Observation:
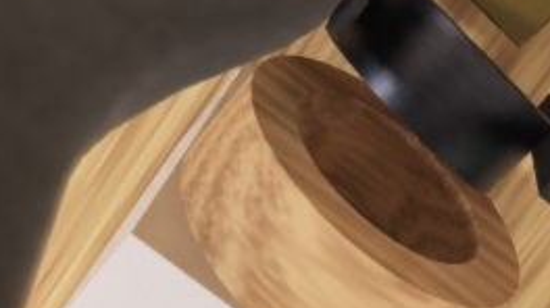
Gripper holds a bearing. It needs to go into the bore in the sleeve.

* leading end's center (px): [406, 109]
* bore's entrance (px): [389, 172]
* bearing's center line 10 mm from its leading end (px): [466, 51]
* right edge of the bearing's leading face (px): [486, 194]
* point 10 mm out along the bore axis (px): [443, 111]
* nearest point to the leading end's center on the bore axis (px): [423, 134]
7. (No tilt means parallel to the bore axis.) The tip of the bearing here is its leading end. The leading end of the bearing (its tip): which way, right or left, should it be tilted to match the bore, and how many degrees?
Right, 4°
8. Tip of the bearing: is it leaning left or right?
Left.
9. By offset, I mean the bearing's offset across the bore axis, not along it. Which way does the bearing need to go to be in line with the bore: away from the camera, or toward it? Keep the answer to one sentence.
It needs to go toward the camera.
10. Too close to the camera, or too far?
Too far.
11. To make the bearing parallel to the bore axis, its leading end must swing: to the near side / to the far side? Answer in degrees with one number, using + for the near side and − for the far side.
-15
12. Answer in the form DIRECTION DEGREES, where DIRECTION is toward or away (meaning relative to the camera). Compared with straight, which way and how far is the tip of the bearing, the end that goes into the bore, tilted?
toward 15
